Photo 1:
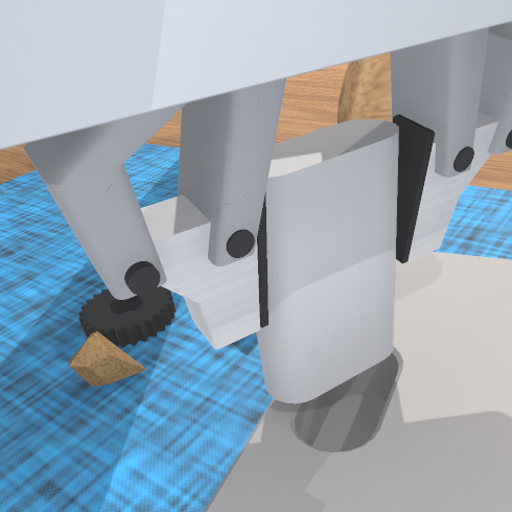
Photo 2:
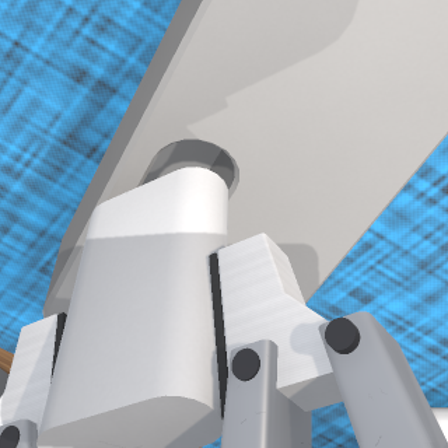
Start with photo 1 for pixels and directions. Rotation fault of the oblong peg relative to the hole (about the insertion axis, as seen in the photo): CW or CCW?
CW

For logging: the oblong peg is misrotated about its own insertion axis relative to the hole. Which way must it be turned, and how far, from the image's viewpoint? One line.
counterclockwise 33 degrees

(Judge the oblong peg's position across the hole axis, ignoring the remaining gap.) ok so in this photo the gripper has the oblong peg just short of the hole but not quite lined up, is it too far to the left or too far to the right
too far to the left

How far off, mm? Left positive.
4 mm

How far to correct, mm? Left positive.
-4 mm

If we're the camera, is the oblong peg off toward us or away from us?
away from us

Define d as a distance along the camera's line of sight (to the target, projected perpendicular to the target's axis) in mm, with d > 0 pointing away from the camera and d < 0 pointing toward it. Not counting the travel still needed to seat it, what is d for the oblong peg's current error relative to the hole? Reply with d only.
3

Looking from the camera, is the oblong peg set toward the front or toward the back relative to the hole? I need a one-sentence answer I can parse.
It is set toward the back.
